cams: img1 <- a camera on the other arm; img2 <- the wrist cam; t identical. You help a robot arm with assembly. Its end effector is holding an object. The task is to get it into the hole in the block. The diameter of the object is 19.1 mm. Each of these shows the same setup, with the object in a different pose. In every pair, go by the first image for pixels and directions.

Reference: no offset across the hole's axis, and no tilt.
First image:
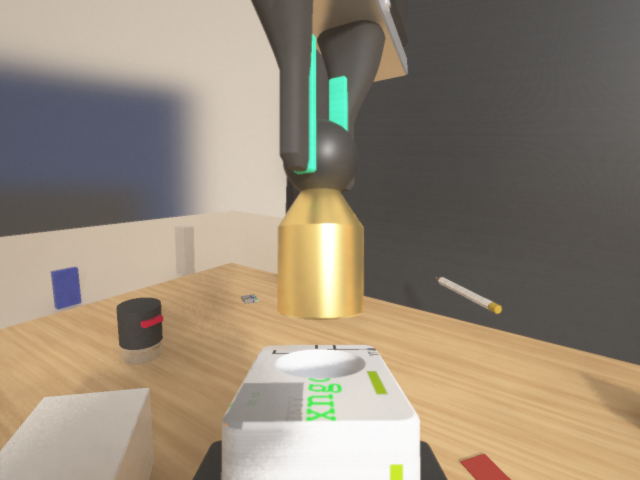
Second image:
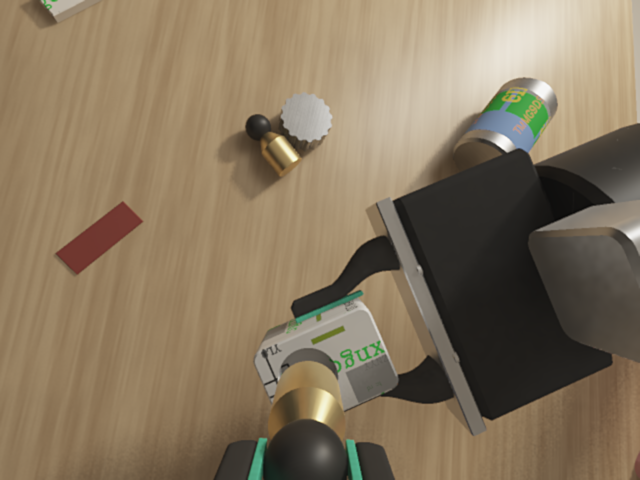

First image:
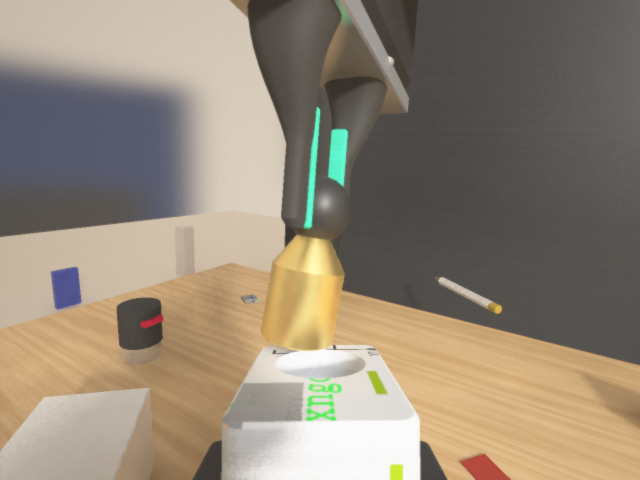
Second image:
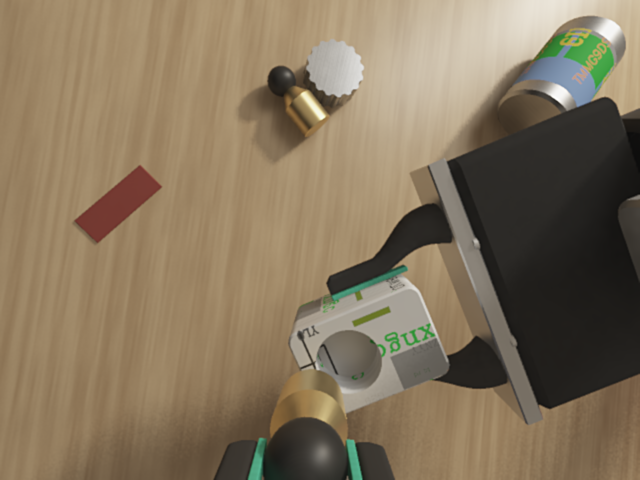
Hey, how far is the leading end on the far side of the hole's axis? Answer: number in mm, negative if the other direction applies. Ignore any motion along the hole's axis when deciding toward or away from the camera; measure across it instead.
15
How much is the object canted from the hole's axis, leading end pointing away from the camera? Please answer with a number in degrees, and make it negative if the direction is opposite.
5
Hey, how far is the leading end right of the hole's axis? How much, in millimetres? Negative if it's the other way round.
-6
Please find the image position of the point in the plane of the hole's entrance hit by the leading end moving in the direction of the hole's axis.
(296, 344)
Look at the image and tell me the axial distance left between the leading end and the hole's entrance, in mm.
2

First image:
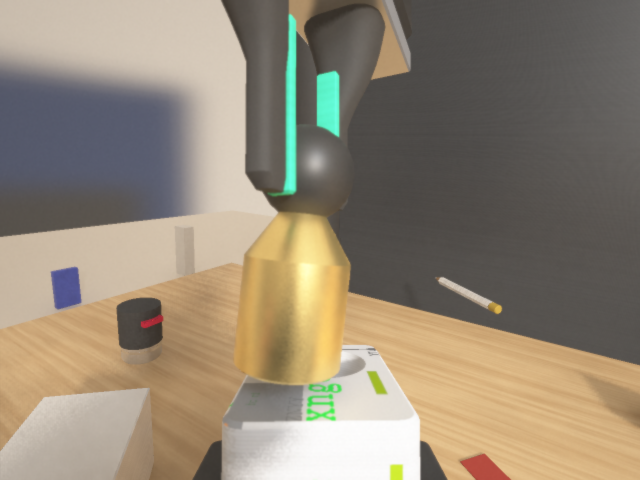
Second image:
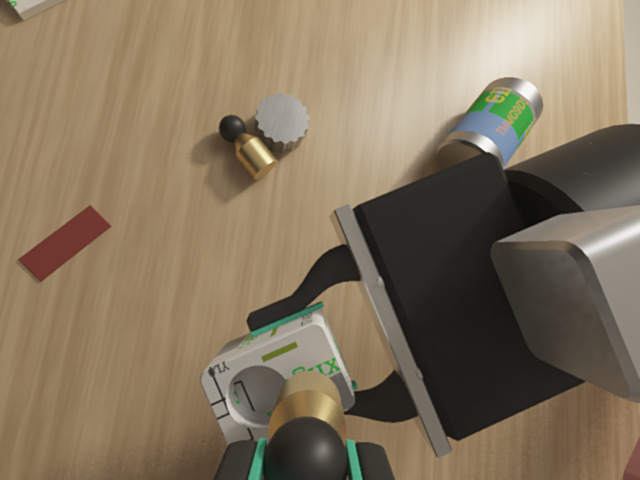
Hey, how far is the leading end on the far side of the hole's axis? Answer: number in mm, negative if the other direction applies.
-14
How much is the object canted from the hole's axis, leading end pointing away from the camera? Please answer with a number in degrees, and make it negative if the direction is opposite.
2
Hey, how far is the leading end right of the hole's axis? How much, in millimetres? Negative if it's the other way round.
-7
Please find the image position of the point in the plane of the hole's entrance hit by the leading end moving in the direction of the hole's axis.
(287, 387)
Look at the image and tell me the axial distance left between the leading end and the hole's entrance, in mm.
4

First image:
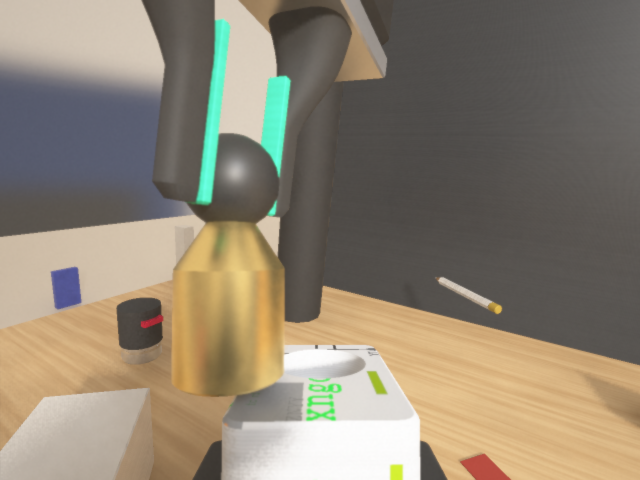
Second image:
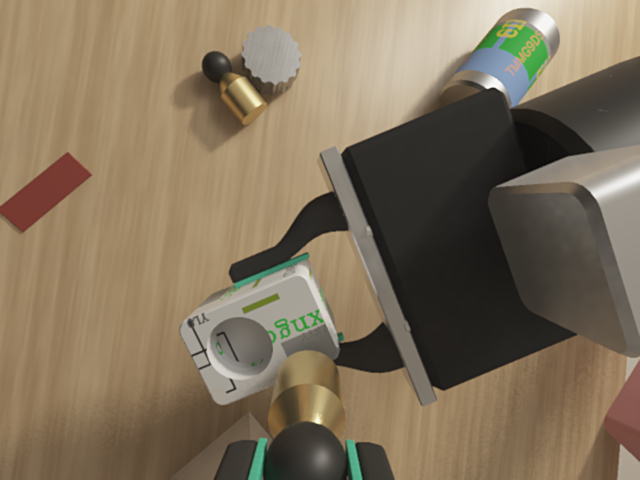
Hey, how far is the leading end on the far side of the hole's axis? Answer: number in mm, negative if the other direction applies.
-14
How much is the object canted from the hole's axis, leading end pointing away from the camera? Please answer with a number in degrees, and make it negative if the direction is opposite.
0
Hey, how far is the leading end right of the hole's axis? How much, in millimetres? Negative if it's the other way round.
-18
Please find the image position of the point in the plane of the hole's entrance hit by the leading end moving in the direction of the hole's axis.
(229, 390)
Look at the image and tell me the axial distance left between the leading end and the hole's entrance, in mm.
3
